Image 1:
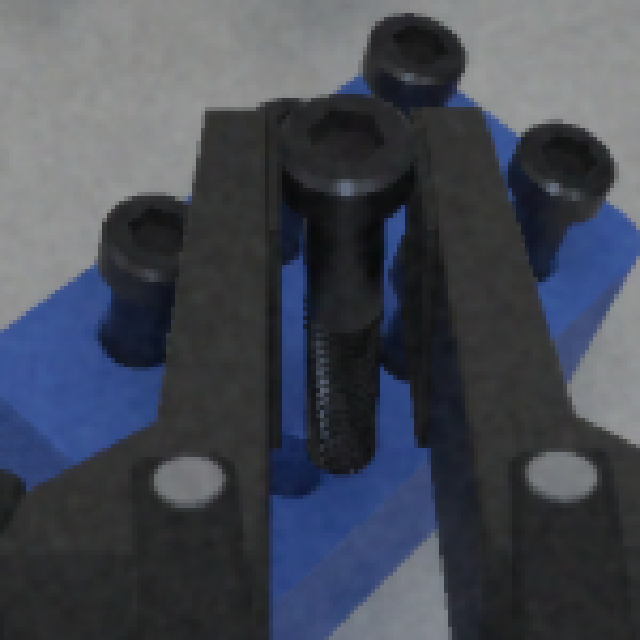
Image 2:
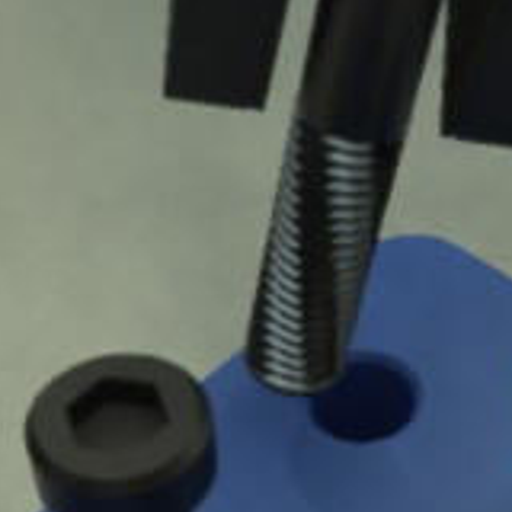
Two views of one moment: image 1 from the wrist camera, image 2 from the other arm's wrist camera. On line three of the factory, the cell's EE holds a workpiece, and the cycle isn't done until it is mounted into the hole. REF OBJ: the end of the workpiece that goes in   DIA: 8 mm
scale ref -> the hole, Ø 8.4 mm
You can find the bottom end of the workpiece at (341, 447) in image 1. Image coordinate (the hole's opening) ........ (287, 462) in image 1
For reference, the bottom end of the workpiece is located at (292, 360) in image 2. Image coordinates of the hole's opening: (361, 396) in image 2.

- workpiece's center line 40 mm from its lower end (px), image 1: (345, 207)
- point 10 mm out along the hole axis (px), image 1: (306, 412)
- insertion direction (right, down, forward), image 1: [-0.21, 0.59, 0.78]
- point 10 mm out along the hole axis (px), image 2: (358, 308)
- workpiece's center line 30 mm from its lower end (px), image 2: (365, 60)
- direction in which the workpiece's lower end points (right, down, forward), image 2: [-0.19, 0.63, 0.75]
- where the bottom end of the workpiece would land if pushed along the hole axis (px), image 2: (295, 395)
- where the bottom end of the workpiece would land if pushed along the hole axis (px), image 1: (333, 467)
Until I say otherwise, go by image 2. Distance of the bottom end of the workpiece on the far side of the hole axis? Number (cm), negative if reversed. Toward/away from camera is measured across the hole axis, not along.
+0.05
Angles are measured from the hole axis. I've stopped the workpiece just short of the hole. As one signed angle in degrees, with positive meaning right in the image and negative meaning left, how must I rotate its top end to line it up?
-12°
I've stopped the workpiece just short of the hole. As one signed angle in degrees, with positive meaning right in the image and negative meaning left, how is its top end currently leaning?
12°
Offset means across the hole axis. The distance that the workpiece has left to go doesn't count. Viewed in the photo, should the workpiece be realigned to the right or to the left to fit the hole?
Right
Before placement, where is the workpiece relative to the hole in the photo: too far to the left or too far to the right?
It's too far to the left.
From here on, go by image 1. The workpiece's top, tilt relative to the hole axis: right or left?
left
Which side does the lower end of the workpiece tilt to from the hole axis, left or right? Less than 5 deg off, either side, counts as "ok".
right
